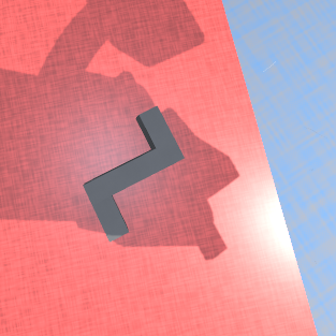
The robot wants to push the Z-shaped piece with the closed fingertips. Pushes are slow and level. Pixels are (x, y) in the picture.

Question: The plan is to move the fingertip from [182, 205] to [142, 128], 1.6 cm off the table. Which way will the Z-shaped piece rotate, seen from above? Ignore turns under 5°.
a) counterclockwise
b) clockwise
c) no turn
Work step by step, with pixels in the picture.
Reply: In the picture, it goes mostly up.
The center of mass is at [132, 171].
The push's line passes right of the center of mass.
Pushing up, right of the center of mass, turns it counterclockwise.
Answer: a
